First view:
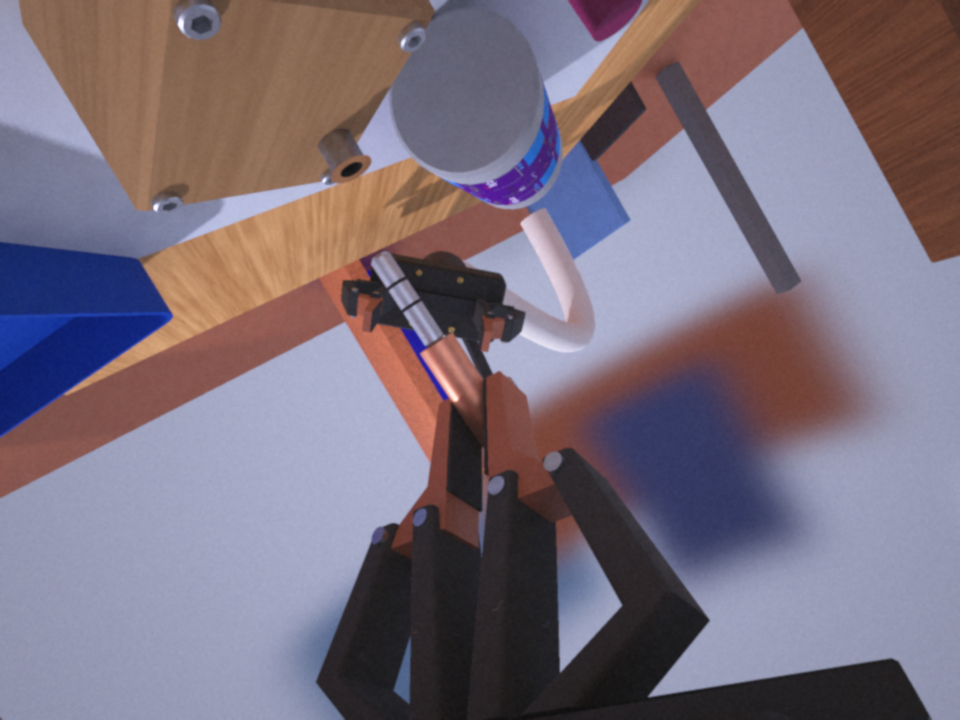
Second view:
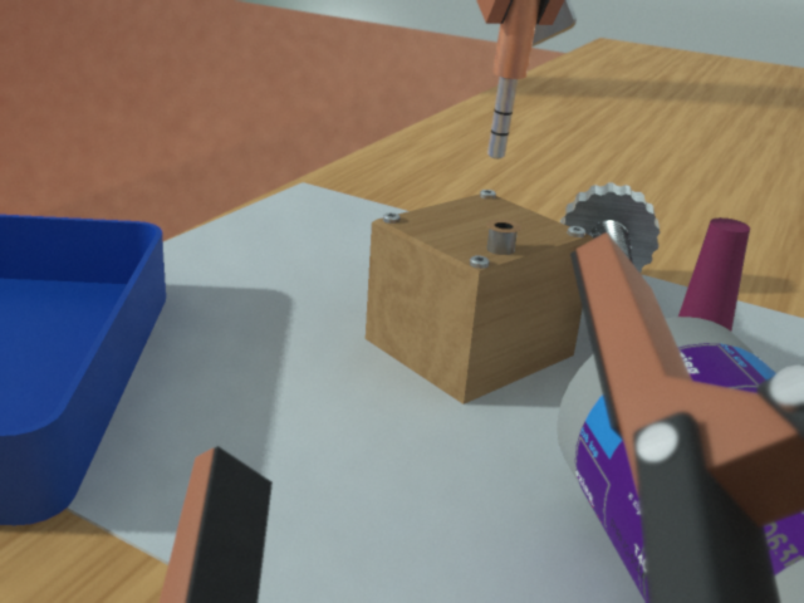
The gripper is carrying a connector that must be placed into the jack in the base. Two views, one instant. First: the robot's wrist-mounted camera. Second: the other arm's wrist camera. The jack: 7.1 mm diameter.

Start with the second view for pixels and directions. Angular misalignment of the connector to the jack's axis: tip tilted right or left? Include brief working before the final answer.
Tip at (495, 156)
50 mm back along its center line: (519, 12)
If it were straight, that would be at (513, 9)
The difference has a component of 6.5 px right
At about 3.08 px/mm, that's 6.5 / 3.08 = 2.1 mm
Its back end leans asin(2.1 / 50) = 2° that way, so its tip points left
Answer: left
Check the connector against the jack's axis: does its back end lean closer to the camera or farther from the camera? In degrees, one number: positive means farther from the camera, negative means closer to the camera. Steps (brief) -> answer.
If it were straight, the connector would be seen about 73° from end-on
It's seen about 68° from end-on
Its back end leans 73 - 68 = 5° closer to the camera, so its tip points farther from the camera
Answer: -5
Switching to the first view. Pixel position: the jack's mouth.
(351, 169)
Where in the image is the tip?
(378, 255)
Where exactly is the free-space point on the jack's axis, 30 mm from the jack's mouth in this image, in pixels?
(405, 259)
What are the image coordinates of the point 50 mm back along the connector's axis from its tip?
(472, 398)
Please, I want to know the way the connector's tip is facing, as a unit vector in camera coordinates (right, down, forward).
[-0.54, -0.83, -0.12]
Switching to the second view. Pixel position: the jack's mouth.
(503, 225)
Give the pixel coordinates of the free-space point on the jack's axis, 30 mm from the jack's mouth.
(514, 146)
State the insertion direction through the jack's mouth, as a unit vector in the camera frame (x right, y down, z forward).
[-0.07, 0.89, 0.45]
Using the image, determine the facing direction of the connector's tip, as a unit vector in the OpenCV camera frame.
[-0.10, 0.84, 0.53]
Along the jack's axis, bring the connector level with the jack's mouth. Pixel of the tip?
(487, 223)
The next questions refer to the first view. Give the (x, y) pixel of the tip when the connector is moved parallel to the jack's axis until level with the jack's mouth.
(332, 178)
